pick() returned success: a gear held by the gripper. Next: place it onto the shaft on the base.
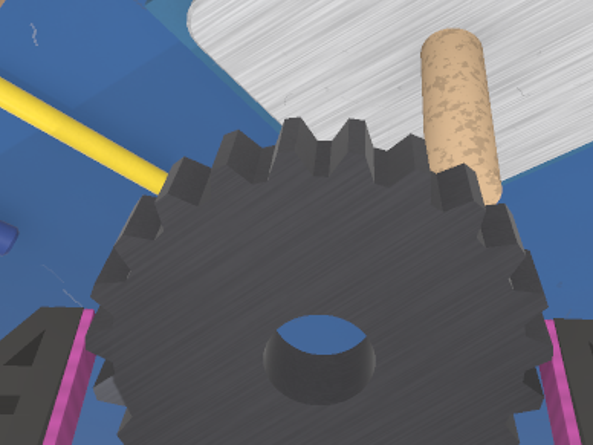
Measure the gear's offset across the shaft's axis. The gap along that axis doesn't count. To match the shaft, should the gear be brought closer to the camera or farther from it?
Farther
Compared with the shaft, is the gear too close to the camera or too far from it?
Too close
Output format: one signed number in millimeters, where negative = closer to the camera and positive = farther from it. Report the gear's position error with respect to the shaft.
-14.3
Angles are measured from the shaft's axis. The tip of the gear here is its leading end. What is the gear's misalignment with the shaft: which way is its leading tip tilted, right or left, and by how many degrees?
Left, 2 degrees
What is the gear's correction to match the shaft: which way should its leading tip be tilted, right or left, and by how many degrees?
Right, 2 degrees
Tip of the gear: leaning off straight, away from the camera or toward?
Away
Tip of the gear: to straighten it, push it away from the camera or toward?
Toward
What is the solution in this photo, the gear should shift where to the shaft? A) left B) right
B
